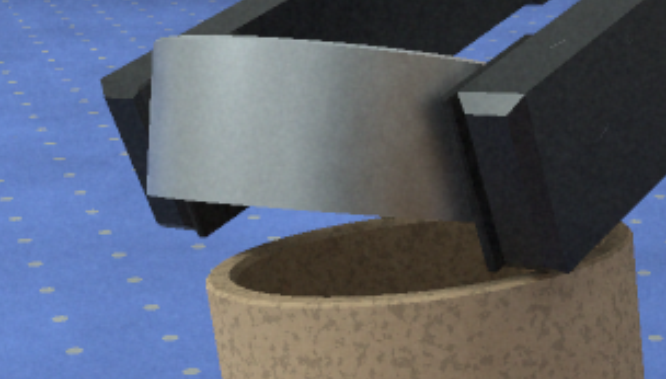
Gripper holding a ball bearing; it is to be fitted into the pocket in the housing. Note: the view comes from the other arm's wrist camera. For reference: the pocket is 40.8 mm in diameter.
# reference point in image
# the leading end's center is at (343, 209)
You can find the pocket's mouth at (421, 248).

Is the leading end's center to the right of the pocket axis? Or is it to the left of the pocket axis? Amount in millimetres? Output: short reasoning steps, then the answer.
Leading end at (343, 209), pocket at (421, 248)
Gap along the axis ≈ 6.1 mm
Pushed straight in, it lands at (351, 265)
Its miss has a component of 71.7 px to the left
Scale that way ≈ 9.18 px/mm
Offset = 71.7 / 9.18 = 7.8 mm
Answer: Left, 7.8 mm
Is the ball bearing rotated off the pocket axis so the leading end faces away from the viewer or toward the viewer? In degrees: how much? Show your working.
If it were straight, the ball bearing would be seen about 81° from end-on
It's seen about 89° from end-on
Its back end leans 89 - 81 = 8° away from the viewer, so its leading end points toward the viewer
Answer: Toward, 8°
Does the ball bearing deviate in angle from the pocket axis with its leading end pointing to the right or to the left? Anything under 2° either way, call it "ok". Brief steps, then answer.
Leading end at (343, 209)
10 mm back along its center line: (349, 114)
If it were straight, that would be at (330, 115)
The difference has a component of 18.7 px to the right
At about 9.61 px/mm, that's 18.7 / 9.61 = 1.9 mm
Its back end leans asin(1.9 / 10) = 11° that way, so its leading end points to the left
Answer: Left
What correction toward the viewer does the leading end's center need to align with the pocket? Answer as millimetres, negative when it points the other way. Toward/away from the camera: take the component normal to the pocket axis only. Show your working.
Leading end at (343, 209), pocket at (421, 248)
Gap along the axis ≈ 6.1 mm
Pushed straight in, it lands at (351, 265)
Its miss has a component of 8.1 px toward the viewer
Scale that way ≈ 1.82 px/mm
Offset = 8.1 / 1.82 = 4.5 mm
Answer: -4.5
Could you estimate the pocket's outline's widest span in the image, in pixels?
368 px
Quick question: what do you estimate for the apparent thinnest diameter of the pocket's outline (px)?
73 px
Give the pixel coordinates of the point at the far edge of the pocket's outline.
(413, 217)
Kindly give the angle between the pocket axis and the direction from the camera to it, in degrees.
79°
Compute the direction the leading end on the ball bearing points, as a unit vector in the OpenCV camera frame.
[-0.08, 0.99, 0.11]
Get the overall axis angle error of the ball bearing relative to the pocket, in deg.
14°
